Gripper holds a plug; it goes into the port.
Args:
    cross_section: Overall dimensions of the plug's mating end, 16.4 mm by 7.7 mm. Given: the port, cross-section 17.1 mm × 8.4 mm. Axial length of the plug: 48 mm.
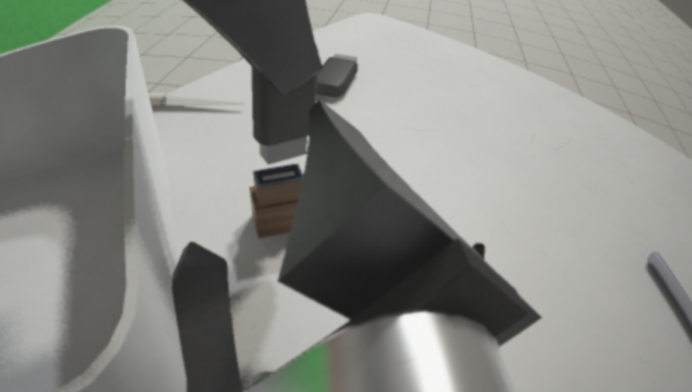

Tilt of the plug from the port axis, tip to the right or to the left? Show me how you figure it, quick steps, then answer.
Tip at [282, 154]
20 mm back along its center line: [284, 109]
If it were straight, that would be at [281, 110]
The difference has a component of 3.2 px to the right
At about 2.81 px/mm, that's 3.2 / 2.81 = 1.1 mm
Its top leans asin(1.1 / 20) = 3° that way, so its tip points to the left
Final answer: left
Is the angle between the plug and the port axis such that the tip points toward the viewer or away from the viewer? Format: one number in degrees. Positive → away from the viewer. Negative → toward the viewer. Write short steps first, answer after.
If it were straight, the plug would be seen about 52° from end-on
It's seen about 55° from end-on
Its top leans 55 - 52 = 3° away from the viewer, so its tip points toward the viewer
Final answer: -3
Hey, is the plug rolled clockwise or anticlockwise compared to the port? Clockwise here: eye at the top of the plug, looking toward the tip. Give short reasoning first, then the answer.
Across its tip, its midline runs from [263, 160] to [301, 149]
Matched to the port, that would run from [261, 157] to [303, 152]
So it's rolled about 14° anticlockwise
Final answer: anticlockwise
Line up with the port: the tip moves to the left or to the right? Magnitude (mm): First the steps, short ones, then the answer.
Tip at [282, 154], port at [278, 174]
Gap along the axis ≈ 11.6 mm
Pushed straight in, it lands at [283, 177]
Its miss has a component of 5.2 px to the right
Scale that way ≈ 2.49 px/mm
Offset = 5.2 / 2.49 = 2.1 mm
Final answer: left, 2.1 mm
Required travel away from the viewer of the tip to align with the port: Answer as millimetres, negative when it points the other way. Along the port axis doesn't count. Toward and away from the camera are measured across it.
+2.3
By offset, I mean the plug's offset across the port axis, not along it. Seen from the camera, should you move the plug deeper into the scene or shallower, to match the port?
Deeper
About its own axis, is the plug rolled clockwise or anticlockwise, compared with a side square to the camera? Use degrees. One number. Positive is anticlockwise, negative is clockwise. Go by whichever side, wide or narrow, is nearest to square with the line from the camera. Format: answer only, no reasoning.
+28
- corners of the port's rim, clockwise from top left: [255, 171], [296, 164], [301, 177], [259, 184]
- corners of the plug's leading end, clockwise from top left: [259, 154], [296, 144], [306, 154], [268, 165]
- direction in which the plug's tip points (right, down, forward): [0.01, 0.74, 0.67]
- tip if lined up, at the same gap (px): [277, 151]
